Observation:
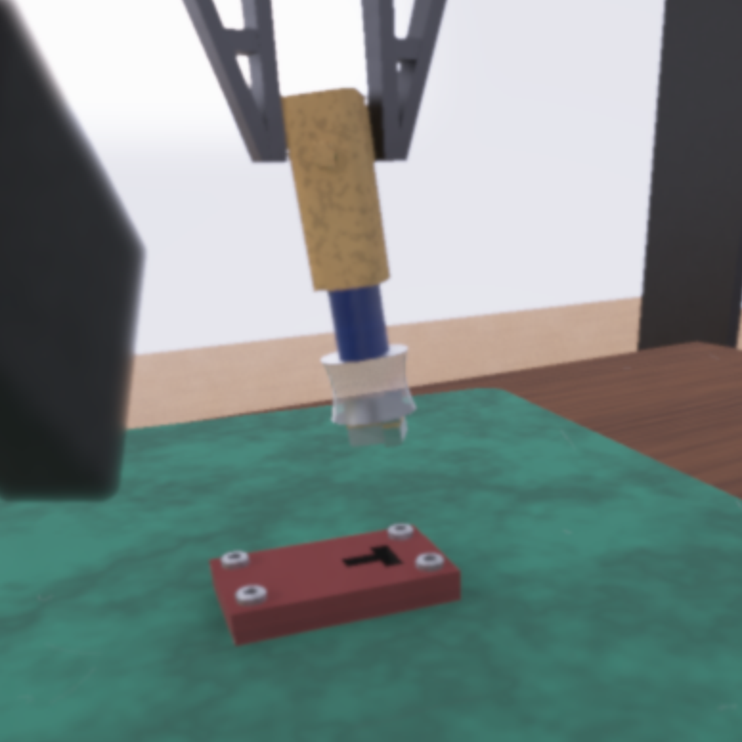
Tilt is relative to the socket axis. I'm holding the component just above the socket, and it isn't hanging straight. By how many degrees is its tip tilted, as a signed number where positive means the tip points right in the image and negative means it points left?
5.3°
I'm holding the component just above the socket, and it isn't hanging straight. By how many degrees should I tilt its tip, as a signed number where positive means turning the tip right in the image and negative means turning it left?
-5.3°
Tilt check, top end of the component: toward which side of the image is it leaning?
Left
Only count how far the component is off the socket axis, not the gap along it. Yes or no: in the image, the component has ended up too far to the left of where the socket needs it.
No
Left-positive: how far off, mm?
-3.9 mm
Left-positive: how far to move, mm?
3.9 mm
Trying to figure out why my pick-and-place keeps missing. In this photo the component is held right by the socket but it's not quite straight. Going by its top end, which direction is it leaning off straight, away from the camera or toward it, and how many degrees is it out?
Away from the camera, 2.5°
